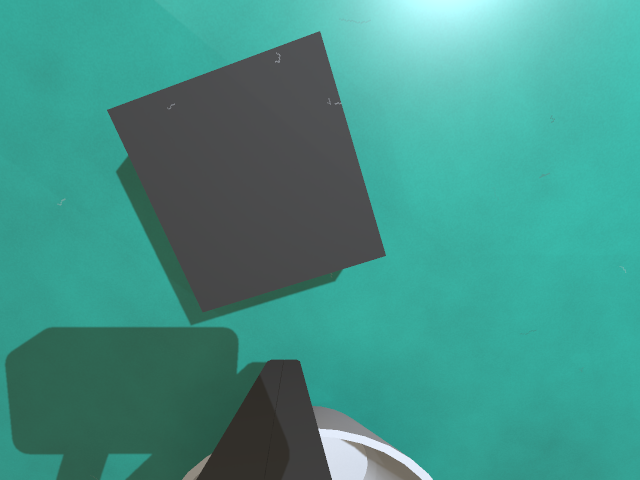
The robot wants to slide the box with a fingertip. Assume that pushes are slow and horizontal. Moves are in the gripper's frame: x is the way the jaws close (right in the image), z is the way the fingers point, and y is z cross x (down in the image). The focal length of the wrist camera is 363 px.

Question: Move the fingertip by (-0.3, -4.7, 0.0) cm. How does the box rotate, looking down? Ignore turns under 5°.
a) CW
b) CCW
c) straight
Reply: c
